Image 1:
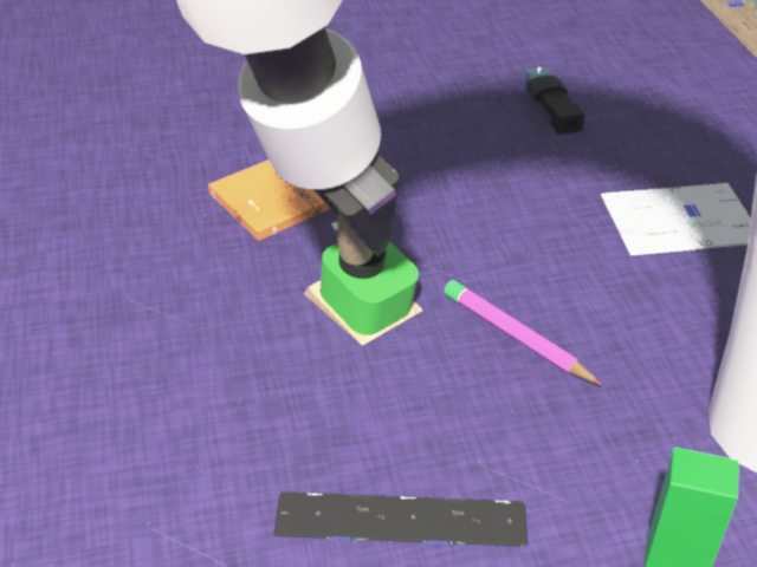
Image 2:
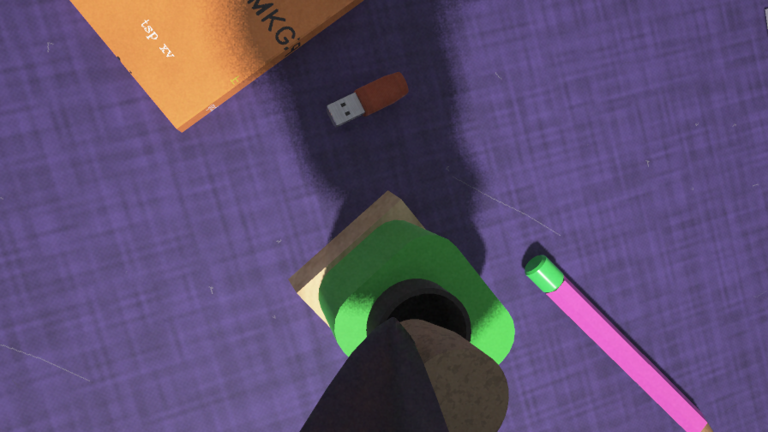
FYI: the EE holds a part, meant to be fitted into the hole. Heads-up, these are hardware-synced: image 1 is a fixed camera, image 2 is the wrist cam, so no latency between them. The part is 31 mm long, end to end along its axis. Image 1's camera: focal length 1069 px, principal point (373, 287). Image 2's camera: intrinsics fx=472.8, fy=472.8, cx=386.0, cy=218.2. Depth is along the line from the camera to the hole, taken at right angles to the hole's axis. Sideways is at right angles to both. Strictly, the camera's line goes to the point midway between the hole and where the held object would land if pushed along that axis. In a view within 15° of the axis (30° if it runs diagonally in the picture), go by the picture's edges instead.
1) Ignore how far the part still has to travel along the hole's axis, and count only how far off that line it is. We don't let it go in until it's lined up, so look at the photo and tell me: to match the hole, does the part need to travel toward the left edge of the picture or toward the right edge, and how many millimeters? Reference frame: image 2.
Toward the right edge, 6 mm
